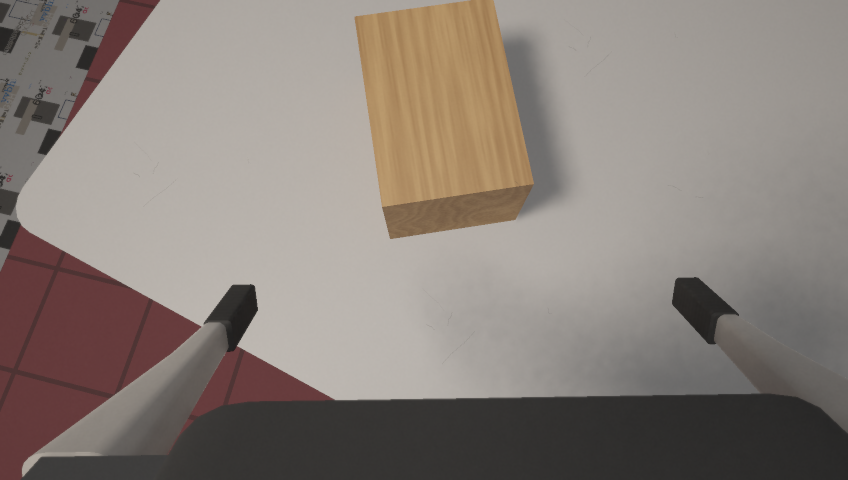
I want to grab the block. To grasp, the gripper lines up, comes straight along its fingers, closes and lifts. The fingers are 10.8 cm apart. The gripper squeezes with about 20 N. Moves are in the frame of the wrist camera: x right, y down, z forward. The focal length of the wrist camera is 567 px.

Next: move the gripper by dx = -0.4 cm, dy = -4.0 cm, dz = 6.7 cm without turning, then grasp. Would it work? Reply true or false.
false

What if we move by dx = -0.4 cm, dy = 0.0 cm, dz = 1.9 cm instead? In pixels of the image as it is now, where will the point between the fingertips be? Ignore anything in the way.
(446, 288)

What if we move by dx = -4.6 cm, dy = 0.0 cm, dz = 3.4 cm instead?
(312, 284)

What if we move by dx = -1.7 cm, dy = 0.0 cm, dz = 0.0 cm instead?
(400, 294)

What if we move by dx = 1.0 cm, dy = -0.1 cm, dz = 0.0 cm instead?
(502, 290)
